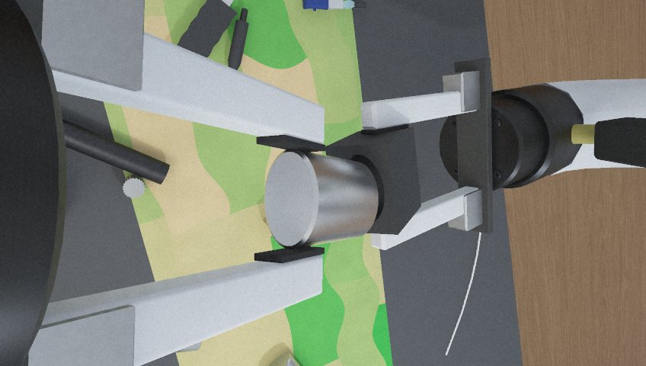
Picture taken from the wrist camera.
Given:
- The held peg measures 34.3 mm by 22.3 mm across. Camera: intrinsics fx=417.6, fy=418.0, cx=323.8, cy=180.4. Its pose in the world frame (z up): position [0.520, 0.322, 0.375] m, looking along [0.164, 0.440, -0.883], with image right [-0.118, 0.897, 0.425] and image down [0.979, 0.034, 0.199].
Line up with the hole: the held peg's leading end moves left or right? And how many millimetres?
3.5 mm left
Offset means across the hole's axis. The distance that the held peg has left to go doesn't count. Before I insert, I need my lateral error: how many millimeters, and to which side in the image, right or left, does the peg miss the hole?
3.5 mm, right
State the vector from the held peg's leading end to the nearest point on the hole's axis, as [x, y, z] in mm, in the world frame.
[0.6, -2.0, -2.8]
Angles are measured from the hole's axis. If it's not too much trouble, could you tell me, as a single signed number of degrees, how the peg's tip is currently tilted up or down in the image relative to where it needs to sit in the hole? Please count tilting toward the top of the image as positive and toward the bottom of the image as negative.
-19°
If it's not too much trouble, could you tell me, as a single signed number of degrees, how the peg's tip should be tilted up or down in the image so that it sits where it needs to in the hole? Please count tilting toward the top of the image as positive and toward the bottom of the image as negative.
+19°
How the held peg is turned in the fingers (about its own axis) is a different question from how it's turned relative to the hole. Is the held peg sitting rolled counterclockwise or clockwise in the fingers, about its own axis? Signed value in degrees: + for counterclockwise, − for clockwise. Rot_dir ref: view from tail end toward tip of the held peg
0
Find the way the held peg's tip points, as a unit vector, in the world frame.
[0.13, 0.82, -0.56]
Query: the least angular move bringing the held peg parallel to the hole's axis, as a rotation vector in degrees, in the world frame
[-3, 11, 15]
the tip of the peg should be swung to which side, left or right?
left
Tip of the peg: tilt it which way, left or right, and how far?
2° to the left
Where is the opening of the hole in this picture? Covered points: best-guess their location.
[361, 190]
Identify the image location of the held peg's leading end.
[356, 199]
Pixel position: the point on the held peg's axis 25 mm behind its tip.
[331, 199]
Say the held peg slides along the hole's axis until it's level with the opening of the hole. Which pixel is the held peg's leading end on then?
[367, 190]
